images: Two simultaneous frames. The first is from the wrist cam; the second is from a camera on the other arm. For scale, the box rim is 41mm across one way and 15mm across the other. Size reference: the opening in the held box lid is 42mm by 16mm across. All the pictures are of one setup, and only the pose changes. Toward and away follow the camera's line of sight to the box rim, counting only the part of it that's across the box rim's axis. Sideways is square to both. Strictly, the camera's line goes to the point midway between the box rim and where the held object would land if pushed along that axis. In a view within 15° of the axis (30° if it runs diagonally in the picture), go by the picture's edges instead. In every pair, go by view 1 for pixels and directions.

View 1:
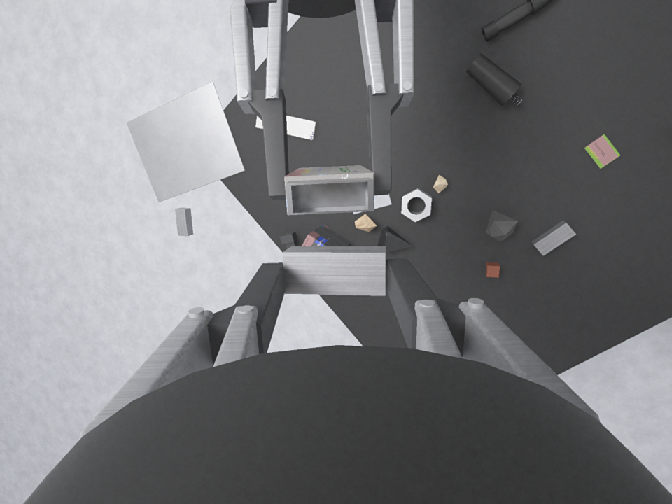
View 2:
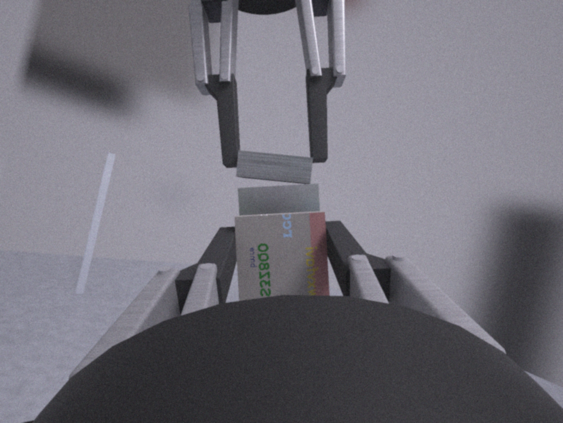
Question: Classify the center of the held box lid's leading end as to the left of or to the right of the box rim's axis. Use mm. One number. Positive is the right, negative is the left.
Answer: 4.0
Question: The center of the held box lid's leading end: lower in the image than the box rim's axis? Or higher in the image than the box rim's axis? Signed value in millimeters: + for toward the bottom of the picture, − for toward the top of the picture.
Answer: 31.8
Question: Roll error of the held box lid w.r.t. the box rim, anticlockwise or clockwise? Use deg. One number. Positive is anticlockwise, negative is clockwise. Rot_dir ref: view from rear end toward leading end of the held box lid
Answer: -1
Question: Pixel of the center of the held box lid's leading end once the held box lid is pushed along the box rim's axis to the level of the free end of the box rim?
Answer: [338, 261]

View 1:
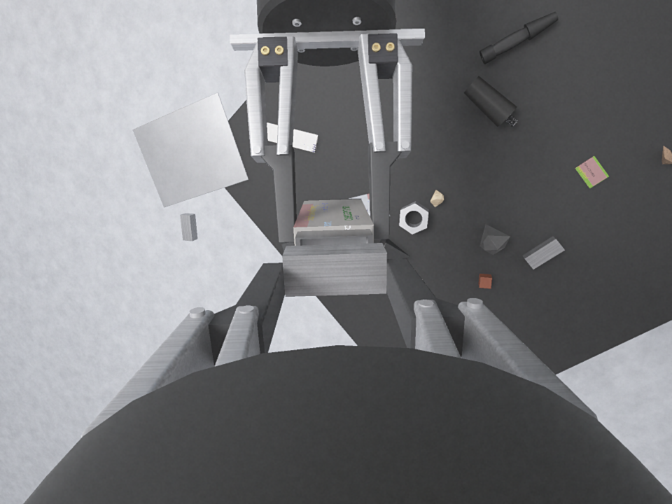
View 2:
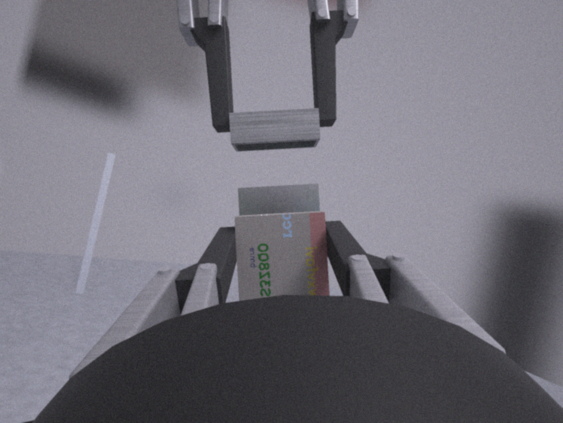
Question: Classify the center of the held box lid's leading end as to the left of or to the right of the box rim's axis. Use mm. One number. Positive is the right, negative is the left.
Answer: 0.0
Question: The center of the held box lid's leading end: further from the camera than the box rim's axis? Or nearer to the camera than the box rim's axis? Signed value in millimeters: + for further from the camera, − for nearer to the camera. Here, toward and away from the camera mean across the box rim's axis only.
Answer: 0.0
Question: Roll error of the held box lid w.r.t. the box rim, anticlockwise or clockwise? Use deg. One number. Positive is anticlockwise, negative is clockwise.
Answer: 0
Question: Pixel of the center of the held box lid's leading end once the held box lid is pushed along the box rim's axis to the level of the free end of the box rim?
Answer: [334, 250]

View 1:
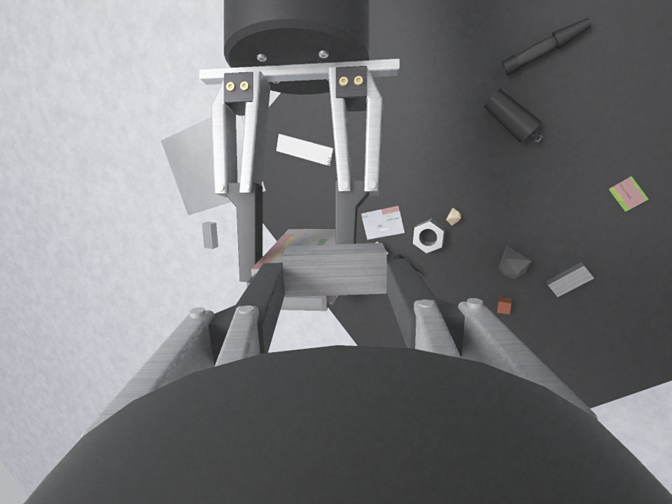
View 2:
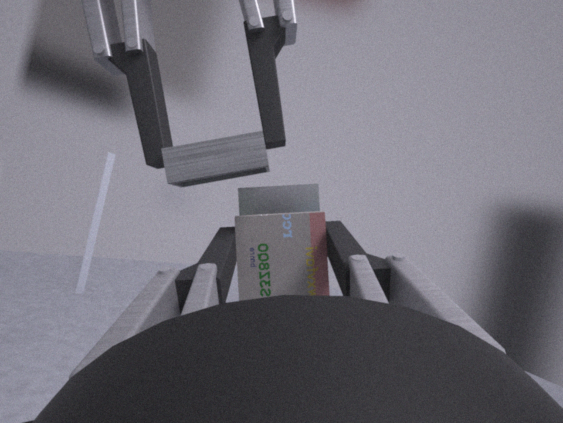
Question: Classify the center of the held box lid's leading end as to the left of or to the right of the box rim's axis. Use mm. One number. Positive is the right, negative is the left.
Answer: 14.6
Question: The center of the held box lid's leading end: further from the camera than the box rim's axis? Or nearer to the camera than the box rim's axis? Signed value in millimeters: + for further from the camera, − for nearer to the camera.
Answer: -29.1
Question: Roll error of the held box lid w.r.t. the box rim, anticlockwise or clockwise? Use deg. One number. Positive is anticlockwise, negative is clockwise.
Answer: 0
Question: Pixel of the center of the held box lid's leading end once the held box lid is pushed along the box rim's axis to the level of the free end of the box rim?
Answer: [335, 260]

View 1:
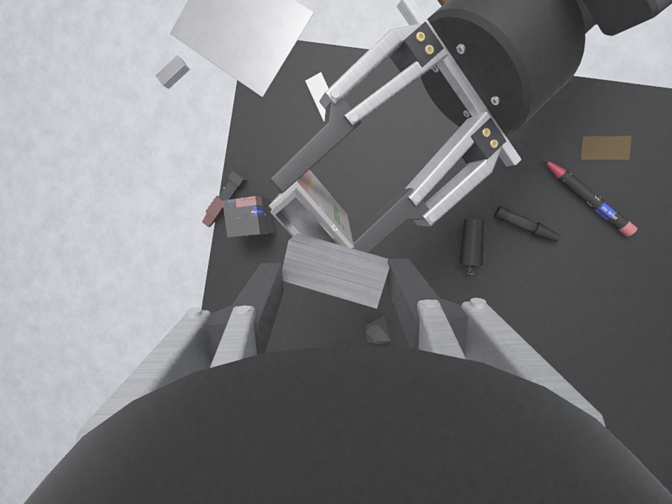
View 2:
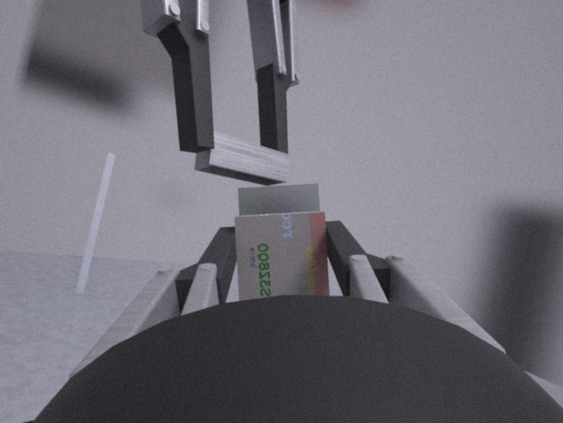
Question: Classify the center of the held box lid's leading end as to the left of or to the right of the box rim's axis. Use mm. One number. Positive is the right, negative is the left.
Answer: 14.0
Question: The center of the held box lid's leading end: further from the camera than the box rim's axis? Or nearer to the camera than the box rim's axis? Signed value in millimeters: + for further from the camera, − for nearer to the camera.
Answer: 12.5
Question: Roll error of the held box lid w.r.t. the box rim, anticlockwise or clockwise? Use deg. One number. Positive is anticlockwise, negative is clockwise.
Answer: 36
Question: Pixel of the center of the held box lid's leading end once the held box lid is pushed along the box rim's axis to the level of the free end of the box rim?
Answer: [338, 260]

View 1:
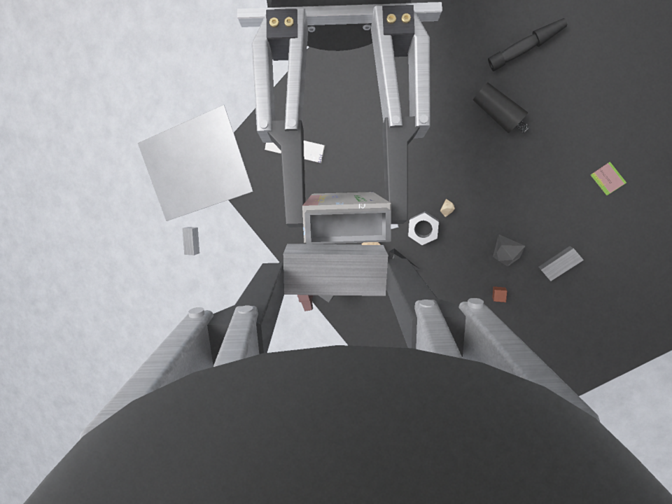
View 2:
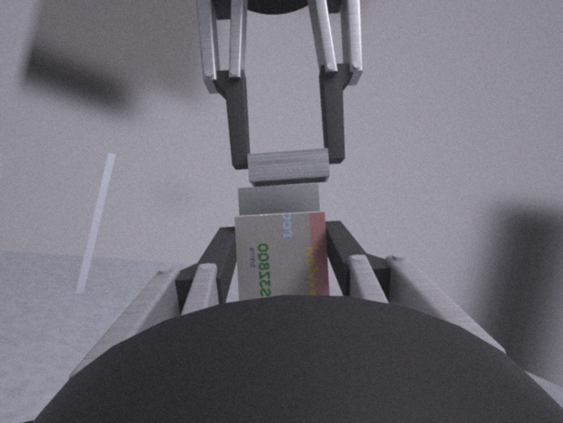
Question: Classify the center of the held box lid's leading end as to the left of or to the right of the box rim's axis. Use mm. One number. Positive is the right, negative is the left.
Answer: -6.3
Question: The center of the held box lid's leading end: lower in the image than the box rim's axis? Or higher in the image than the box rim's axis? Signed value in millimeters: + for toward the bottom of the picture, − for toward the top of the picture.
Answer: 16.6
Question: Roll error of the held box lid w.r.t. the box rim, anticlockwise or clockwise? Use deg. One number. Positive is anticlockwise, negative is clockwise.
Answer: -3
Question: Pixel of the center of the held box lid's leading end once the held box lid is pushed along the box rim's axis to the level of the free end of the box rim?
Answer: [334, 261]
